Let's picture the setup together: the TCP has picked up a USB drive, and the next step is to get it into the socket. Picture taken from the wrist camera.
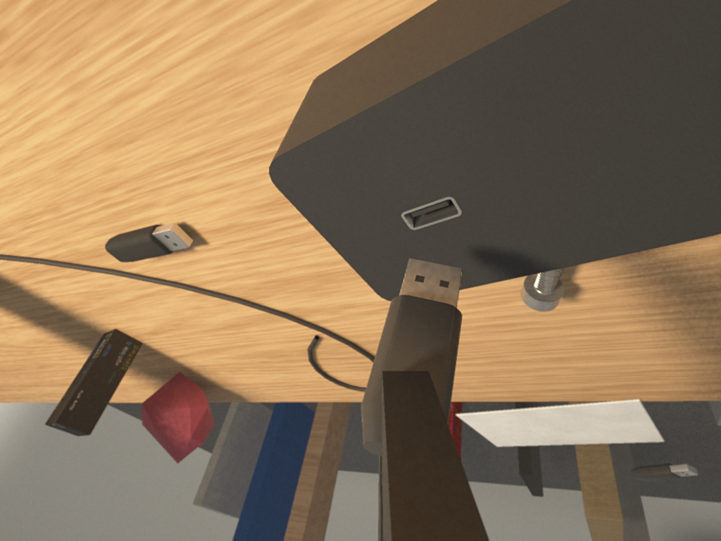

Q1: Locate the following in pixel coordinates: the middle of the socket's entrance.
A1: [430, 214]

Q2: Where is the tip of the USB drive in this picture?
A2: [434, 269]

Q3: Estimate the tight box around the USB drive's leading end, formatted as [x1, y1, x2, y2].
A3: [407, 257, 463, 281]

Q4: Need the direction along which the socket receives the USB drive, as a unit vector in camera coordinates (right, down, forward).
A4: [0.17, -0.77, 0.61]

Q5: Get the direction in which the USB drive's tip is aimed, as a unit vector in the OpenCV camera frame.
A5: [0.27, -0.72, 0.65]

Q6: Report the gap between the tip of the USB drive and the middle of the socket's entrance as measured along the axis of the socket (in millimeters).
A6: 15.3 mm

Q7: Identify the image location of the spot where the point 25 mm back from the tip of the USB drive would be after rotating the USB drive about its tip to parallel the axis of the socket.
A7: [425, 371]

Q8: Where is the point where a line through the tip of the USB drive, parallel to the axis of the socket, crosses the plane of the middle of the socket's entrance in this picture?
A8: [438, 222]

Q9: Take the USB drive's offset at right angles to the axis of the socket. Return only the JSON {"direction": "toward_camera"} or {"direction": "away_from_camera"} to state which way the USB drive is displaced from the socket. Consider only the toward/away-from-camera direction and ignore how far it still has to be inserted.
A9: {"direction": "away_from_camera"}

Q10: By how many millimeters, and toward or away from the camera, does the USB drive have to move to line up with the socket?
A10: 2.5 mm toward the camera.

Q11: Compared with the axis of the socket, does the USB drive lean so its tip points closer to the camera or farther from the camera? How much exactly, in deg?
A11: Farther, 4°

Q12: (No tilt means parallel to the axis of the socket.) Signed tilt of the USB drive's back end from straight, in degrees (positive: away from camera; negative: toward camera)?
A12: -4°

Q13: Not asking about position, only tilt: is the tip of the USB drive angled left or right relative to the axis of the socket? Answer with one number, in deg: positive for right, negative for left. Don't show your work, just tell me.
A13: 5

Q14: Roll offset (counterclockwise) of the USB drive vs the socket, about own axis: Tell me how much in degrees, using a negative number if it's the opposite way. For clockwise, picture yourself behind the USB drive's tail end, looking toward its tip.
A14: -33

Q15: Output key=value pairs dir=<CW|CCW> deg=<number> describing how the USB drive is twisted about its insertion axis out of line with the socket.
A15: dir=CW deg=33

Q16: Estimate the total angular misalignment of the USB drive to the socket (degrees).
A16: 6°
